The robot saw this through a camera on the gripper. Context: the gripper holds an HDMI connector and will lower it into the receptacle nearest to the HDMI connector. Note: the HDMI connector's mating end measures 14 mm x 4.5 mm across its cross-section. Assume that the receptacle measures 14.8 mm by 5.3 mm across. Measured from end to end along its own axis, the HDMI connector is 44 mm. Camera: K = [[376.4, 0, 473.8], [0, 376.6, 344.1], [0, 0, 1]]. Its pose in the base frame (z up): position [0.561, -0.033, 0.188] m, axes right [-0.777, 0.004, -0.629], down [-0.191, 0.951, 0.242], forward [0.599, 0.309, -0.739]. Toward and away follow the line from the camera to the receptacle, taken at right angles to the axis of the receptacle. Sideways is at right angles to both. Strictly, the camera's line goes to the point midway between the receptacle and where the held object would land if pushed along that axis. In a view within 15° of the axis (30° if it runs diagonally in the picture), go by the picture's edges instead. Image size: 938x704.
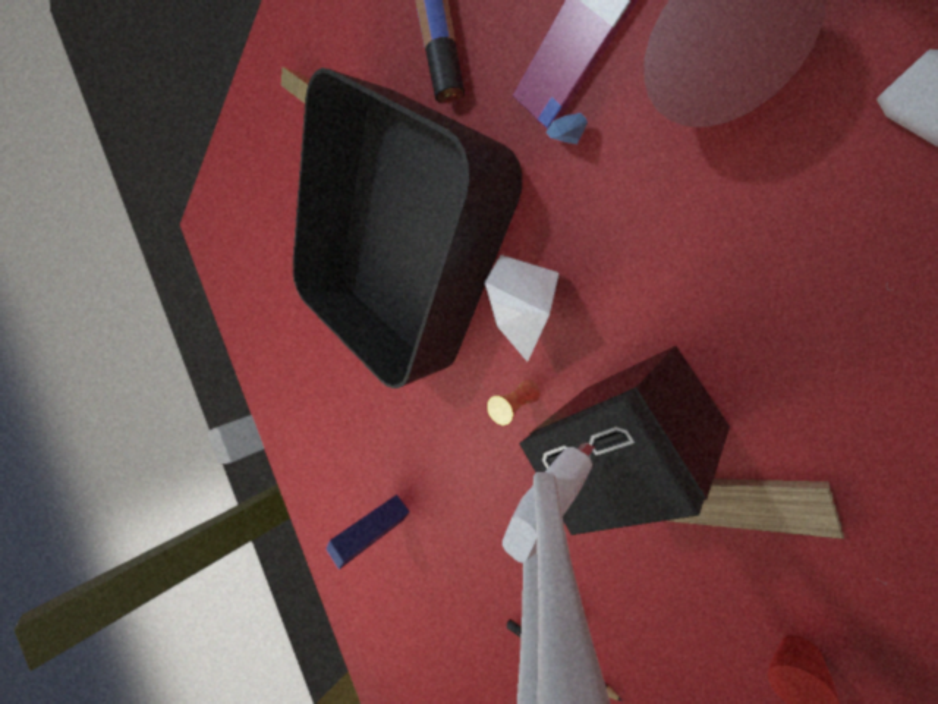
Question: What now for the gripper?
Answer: Tilt the HDMI connector's back end 2 deg to the left, pivoting on its tip. Roll it 34 deg clockwise, as seen from its back end. Shift the HDMI connector 2.9 mm to the right and 4.2 mm nearer to the camera. Then guide it straight in.

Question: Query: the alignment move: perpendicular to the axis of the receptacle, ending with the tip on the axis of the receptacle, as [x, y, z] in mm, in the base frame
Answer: [-4.5, -2.4, 0.0]

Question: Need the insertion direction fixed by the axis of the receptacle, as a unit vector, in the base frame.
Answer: [0.00, 0.00, -1.00]

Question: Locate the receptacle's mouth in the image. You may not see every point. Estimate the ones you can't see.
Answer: (608, 440)

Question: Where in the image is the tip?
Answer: (582, 457)

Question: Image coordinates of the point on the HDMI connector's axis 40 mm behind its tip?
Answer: (526, 529)

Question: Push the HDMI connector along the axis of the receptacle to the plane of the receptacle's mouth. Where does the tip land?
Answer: (596, 441)
